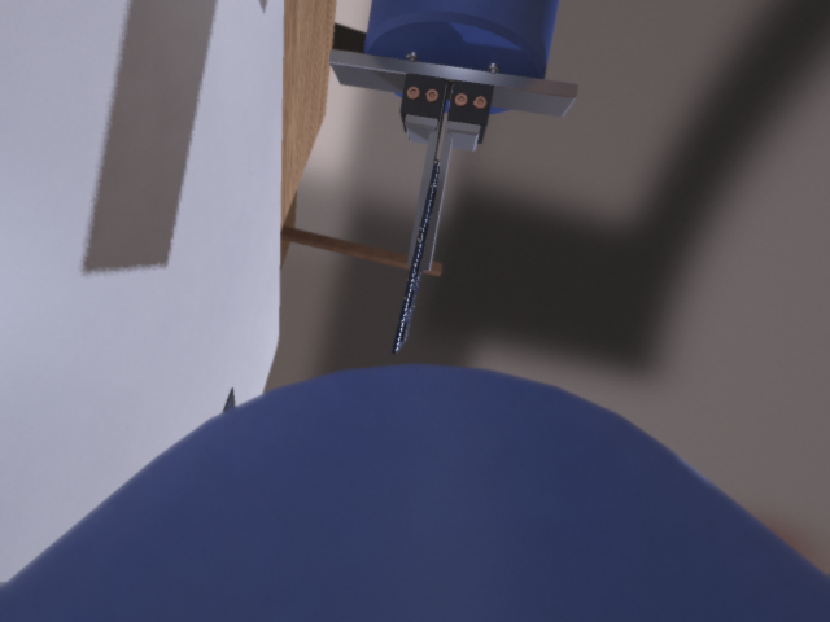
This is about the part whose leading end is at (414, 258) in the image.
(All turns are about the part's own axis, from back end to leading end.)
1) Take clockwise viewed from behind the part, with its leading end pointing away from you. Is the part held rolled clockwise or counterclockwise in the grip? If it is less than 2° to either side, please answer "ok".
Counterclockwise
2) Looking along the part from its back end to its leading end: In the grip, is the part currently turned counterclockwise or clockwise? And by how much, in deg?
Counterclockwise, 3°
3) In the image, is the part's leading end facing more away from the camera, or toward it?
Toward
